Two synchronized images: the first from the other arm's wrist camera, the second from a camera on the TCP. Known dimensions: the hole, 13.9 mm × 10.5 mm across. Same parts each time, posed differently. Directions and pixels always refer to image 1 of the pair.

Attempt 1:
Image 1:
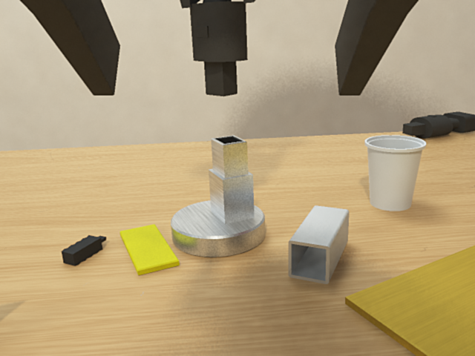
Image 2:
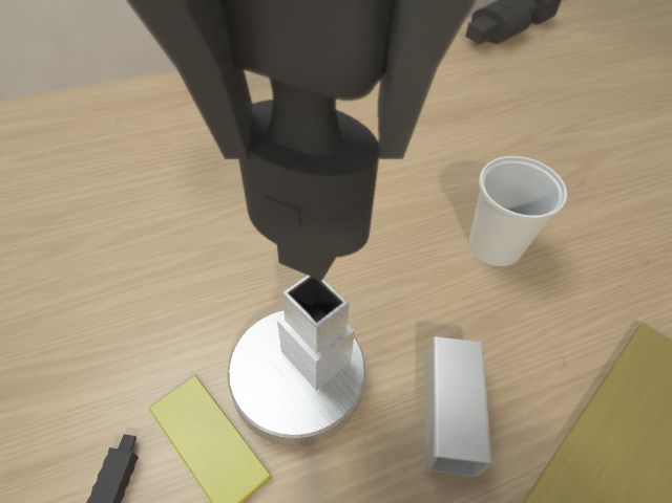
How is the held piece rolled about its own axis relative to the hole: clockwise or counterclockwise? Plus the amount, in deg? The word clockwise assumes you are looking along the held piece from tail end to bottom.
Counterclockwise, 22°
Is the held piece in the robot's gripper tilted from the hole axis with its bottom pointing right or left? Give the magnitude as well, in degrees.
0°
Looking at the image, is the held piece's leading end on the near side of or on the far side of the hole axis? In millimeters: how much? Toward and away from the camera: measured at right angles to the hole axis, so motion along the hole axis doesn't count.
Near side, 2.4 mm
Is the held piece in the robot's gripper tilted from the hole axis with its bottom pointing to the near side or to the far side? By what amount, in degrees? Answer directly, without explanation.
0°
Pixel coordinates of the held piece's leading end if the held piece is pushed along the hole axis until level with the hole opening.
x=224, y=141

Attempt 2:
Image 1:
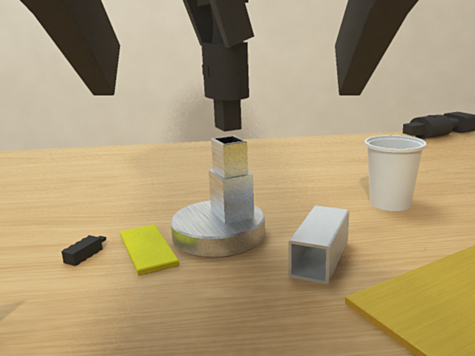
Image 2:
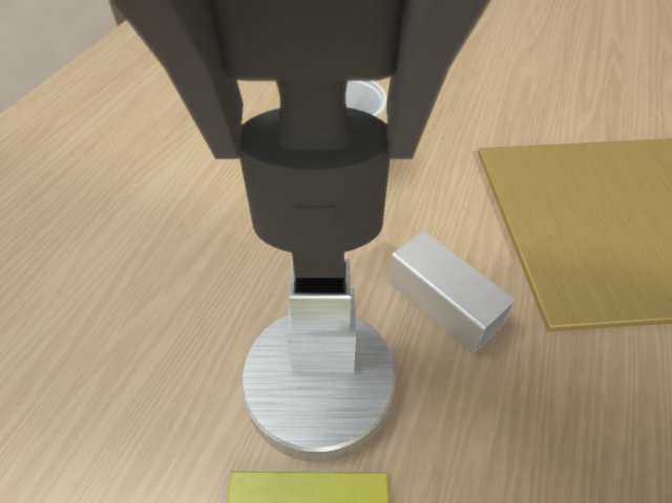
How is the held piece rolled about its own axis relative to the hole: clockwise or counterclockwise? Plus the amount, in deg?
0°
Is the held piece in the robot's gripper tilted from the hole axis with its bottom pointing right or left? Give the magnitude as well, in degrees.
0°
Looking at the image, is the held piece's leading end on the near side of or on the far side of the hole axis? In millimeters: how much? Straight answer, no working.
0.0 mm
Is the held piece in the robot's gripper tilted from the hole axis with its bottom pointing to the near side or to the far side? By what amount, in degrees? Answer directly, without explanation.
0°
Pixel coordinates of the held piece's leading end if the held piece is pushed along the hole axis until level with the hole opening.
x=228, y=139

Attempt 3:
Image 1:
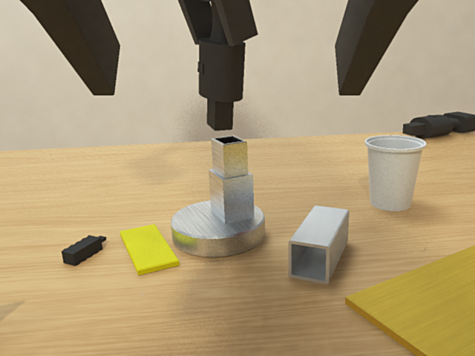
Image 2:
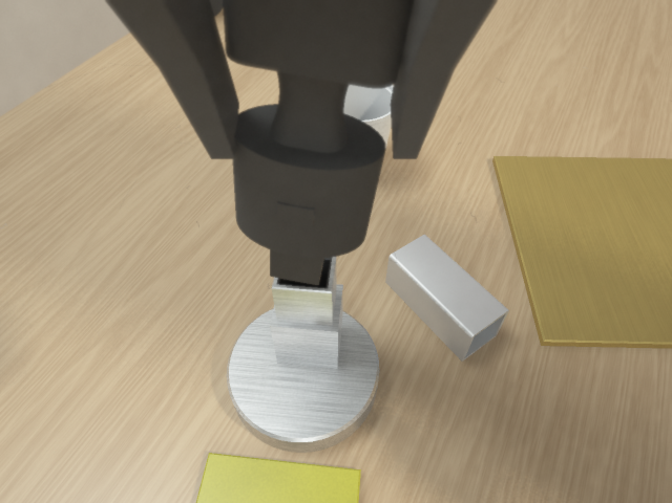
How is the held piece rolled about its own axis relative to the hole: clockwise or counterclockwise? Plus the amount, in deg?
Clockwise, 3°
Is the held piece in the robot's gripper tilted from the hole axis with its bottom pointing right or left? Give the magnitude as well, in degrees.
Left, 5°
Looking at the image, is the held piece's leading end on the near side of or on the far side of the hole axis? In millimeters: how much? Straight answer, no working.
Near side, 0.8 mm
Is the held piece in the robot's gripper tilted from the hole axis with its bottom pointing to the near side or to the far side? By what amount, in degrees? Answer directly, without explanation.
Far side, 5°
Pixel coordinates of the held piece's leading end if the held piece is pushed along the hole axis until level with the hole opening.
x=220, y=140

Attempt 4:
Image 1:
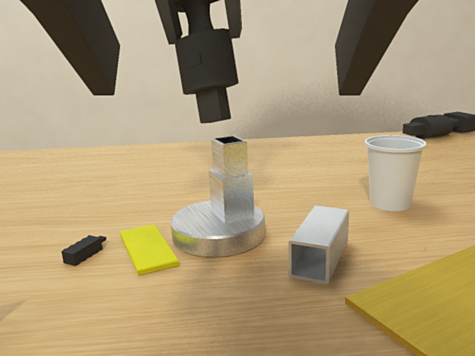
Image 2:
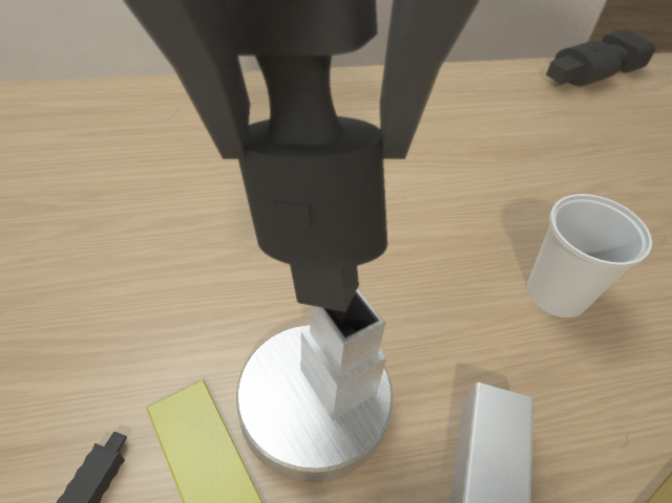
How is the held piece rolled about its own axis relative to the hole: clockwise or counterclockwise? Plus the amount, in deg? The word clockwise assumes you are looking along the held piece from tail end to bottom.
Counterclockwise, 37°
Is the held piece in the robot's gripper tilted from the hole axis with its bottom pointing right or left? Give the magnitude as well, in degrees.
Right, 6°
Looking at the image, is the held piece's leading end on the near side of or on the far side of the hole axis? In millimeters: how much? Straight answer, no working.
Near side, 2.0 mm
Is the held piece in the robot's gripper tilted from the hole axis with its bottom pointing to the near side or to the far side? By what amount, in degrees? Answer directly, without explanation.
Near side, 15°
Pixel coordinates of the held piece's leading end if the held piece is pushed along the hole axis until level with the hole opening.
x=217, y=141

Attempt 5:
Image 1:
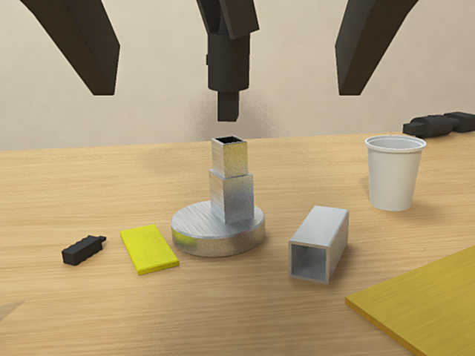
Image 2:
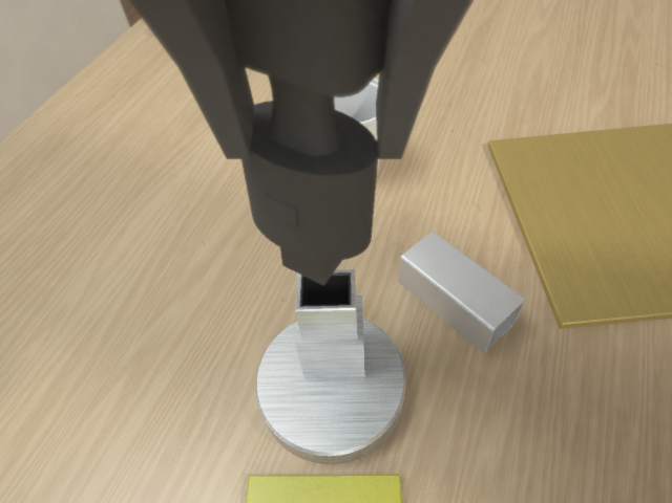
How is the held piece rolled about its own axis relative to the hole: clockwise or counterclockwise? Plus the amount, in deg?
Clockwise, 30°
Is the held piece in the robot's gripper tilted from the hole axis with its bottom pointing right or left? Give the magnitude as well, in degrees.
Left, 3°
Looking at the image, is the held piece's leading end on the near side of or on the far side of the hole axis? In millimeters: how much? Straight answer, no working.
Far side, 3.3 mm
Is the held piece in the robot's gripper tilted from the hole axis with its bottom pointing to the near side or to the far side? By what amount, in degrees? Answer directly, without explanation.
Far side, 2°
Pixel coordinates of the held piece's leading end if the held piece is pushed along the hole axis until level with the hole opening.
x=229, y=138
